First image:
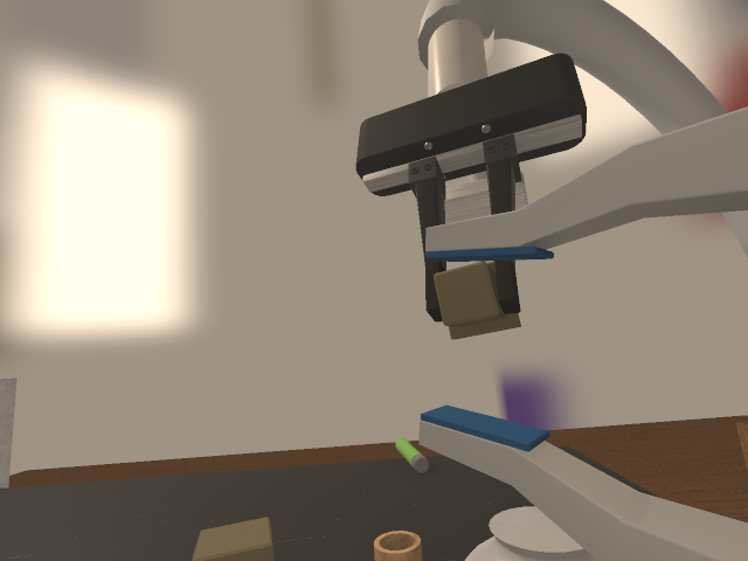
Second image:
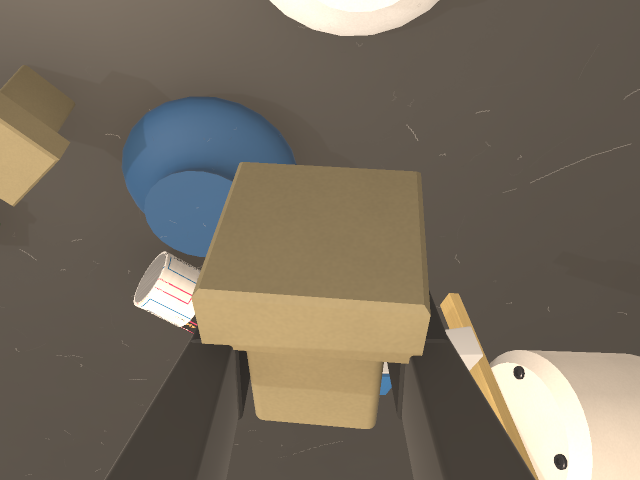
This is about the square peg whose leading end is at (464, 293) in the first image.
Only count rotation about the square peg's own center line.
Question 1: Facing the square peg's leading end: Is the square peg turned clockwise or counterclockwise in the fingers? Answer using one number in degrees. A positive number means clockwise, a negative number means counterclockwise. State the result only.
-5
